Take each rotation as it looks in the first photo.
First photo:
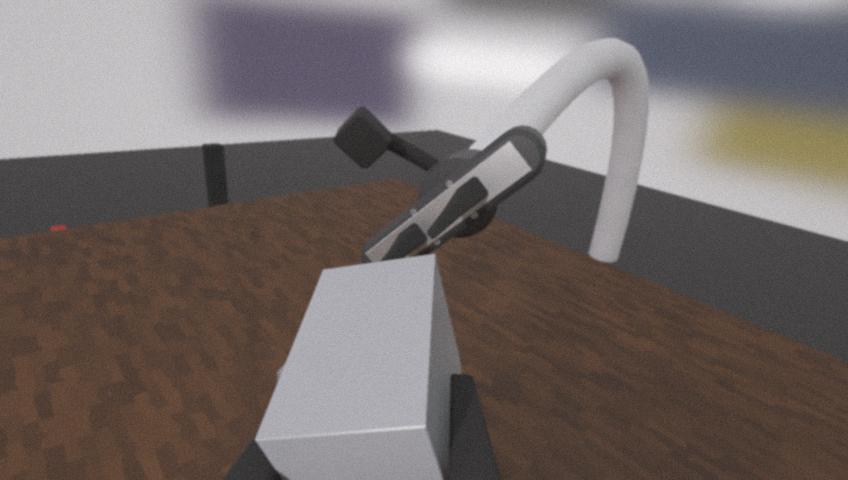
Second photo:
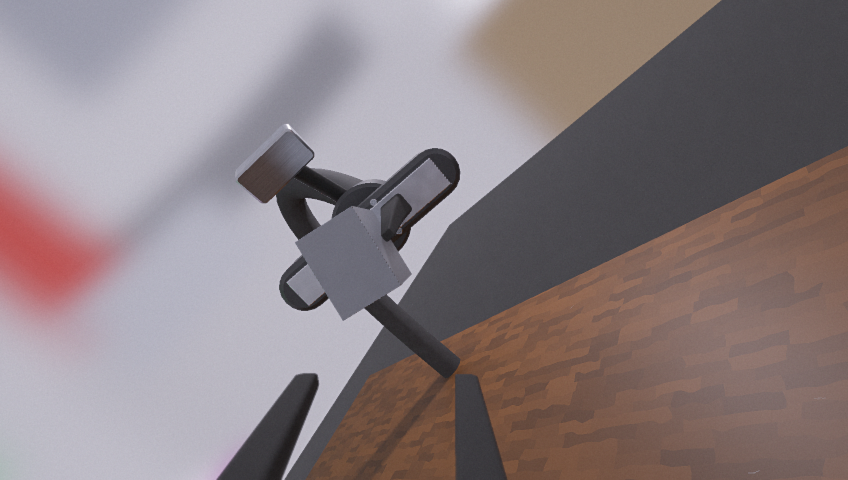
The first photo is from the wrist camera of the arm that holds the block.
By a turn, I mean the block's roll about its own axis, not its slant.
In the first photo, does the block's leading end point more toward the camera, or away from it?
Away

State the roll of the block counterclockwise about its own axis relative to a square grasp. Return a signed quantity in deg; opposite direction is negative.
9

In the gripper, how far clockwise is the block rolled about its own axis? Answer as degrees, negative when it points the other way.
-9
